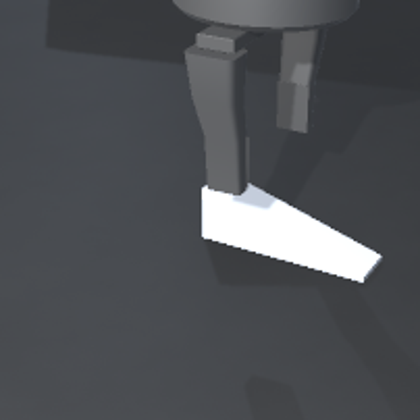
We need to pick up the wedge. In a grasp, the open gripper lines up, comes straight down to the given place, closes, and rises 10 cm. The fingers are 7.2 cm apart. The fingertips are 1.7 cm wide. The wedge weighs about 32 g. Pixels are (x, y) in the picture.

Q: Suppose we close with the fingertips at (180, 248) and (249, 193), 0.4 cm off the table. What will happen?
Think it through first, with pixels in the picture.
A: Way in: clear.
The fingers overlap it by 2.4 cm from their tips.
Width at the pads: 2.3 cm
Once gripped, the pads press on it head-on.
Weight: about 32 g
Center of mass: (270, 226), 3.1 cm horizontally from the middle of where it's gripped
The pads can hold that.
Answer: It's held firmly, and lifts cleanly.
